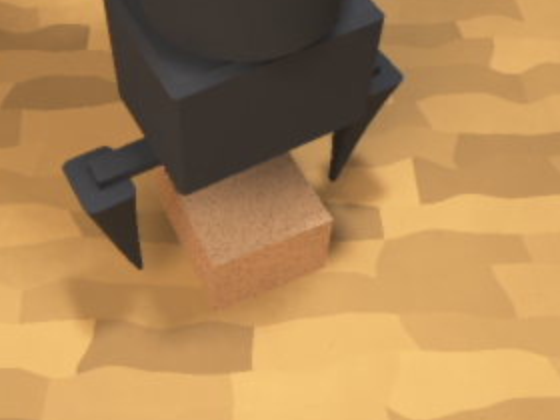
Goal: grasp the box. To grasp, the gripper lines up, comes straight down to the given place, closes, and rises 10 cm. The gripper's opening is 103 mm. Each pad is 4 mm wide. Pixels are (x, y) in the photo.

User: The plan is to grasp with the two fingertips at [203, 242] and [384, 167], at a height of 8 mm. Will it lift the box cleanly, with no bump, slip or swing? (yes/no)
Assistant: no
